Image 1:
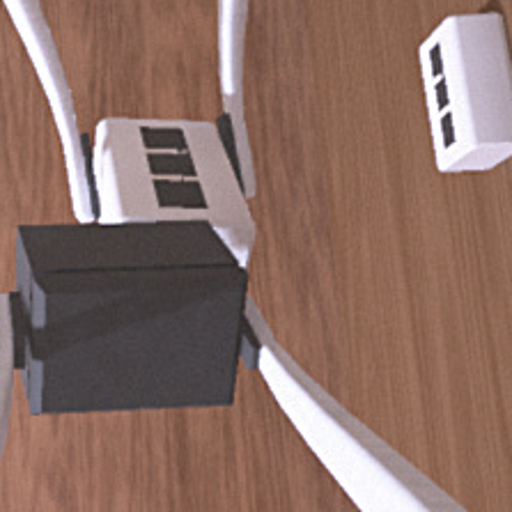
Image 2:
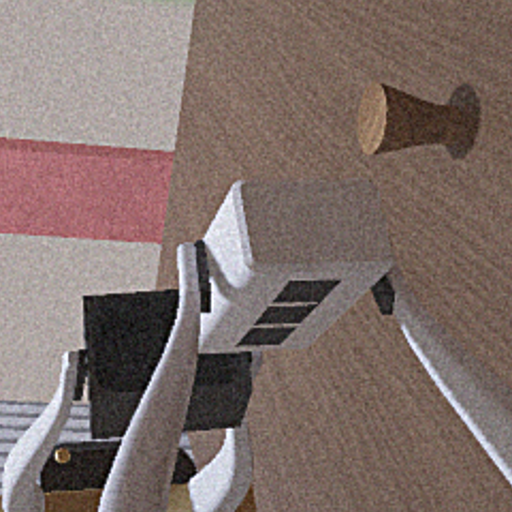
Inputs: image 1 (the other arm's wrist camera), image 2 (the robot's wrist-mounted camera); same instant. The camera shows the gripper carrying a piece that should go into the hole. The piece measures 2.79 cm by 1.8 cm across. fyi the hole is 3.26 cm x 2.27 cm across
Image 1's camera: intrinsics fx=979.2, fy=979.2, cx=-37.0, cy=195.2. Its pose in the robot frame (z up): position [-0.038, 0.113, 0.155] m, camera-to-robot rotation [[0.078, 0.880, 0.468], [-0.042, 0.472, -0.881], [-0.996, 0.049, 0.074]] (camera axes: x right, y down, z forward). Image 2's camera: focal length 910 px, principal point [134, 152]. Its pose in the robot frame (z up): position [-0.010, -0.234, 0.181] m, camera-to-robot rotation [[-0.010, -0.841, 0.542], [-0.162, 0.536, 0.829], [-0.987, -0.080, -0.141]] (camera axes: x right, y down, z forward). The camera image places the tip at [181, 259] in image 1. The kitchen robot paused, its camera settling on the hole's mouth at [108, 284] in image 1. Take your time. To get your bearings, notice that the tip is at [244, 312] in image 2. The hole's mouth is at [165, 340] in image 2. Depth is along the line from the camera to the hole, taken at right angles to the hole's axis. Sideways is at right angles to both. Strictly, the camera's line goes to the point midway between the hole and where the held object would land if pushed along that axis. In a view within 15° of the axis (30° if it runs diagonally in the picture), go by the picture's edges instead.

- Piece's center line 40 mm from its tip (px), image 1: [156, 163]
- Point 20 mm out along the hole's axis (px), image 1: [87, 239]
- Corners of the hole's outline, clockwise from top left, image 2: [89, 300], [228, 290], [245, 382], [96, 394]
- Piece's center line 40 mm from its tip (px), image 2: [304, 235]
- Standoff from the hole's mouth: 9.9 mm
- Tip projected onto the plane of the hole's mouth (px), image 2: [239, 333]
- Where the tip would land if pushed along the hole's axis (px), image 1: [196, 282]

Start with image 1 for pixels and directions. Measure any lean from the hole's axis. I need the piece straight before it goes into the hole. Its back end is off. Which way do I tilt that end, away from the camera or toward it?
Away from the camera.

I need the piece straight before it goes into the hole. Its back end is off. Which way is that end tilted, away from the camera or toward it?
Toward the camera.

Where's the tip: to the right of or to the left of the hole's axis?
Right

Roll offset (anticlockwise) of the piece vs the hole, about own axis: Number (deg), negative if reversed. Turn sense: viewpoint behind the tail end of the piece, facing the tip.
1

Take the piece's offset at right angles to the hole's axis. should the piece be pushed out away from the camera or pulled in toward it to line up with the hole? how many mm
pulled in toward the camera, 8.6 mm

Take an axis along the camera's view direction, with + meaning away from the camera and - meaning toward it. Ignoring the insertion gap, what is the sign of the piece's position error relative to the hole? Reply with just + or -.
+

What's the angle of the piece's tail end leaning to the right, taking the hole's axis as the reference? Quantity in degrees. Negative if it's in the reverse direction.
10

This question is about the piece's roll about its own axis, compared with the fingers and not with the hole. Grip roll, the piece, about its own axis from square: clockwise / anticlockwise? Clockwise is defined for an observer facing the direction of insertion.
Anticlockwise

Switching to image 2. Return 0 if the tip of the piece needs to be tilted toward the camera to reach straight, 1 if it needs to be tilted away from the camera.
0
